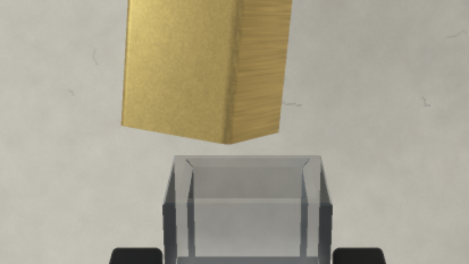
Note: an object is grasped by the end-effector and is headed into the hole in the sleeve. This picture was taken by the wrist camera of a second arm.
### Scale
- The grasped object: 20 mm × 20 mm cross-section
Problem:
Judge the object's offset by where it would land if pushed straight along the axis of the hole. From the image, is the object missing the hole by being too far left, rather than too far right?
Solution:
Yes
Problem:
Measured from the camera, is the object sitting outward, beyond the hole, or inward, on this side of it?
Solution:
Inward
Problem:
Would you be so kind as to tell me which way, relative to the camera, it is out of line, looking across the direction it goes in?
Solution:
Toward the camera
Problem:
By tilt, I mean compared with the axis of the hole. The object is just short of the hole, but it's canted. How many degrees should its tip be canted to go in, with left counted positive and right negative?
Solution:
-6°
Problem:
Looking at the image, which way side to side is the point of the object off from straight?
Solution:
Left
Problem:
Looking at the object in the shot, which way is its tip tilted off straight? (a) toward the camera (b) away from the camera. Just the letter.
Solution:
a
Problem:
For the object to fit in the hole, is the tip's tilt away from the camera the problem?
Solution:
No
